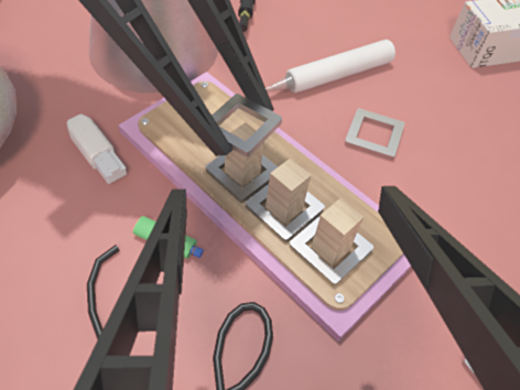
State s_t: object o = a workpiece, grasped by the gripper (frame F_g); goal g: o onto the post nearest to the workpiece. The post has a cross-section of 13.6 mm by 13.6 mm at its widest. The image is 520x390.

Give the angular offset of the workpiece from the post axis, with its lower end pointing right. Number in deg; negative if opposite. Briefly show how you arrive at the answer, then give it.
Lower end at (241, 127)
10 mm back along its center line: (241, 112)
If it were straight, that would be at (242, 113)
The difference has a component of 0.8 px left
At about 2.09 px/mm, that's 0.8 / 2.09 = 0.4 mm
Its top leans asin(0.4 / 10) = 2° that way, so its lower end points right
Answer: +2
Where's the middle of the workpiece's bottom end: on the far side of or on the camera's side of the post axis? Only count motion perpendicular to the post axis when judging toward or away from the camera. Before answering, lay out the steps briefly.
Lower end at (241, 127), post at (245, 136)
Gap along the axis ≈ 3.0 mm
Pushed straight on, it lands at (241, 131)
Its miss has a component of 5.3 px away from the camera
Scale that way ≈ 1.52 px/mm
Offset = 5.3 / 1.52 = 3.5 mm
Answer: far side
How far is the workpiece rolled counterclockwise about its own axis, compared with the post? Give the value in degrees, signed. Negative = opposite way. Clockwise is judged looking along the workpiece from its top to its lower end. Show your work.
Across its lower end, its midline runs from (218, 114) to (265, 140)
Matched to the post, that would run from (222, 111) to (262, 142)
So it's rolled about 9° counterclockwise
Answer: +9
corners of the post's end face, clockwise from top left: (225, 135), (245, 122), (264, 137), (244, 151)
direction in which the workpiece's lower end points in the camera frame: [0.03, 0.63, 0.78]
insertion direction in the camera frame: [-0.01, 0.60, 0.80]
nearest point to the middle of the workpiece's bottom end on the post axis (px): (245, 132)
